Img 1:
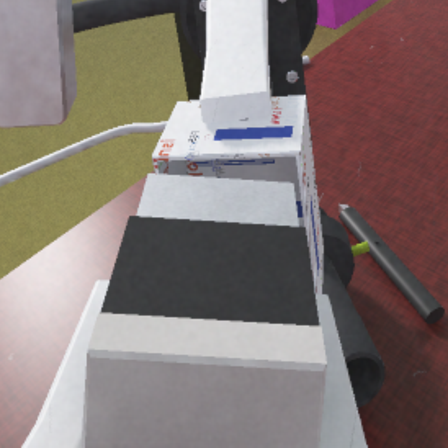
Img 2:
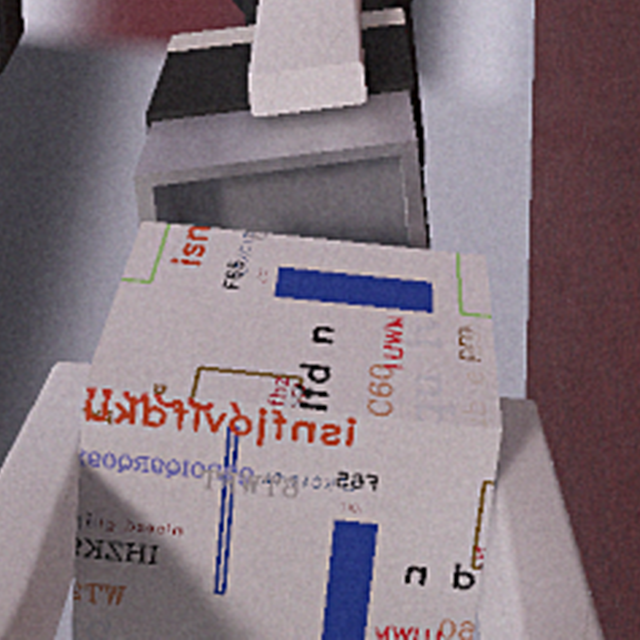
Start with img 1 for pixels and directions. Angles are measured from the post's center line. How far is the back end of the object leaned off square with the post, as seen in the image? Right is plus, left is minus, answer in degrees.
7.6°
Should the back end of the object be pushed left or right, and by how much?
Left, 7.6°
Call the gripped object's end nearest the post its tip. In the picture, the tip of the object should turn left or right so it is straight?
right
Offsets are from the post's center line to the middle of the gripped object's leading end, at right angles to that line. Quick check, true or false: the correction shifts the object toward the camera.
True
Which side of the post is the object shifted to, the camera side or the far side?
The far side, 2.1 mm.
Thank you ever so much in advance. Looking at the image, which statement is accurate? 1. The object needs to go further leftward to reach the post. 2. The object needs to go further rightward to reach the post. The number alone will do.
1
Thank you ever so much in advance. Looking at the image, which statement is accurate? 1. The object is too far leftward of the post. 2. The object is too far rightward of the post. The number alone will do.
2
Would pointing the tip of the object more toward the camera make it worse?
No
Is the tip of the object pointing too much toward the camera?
No
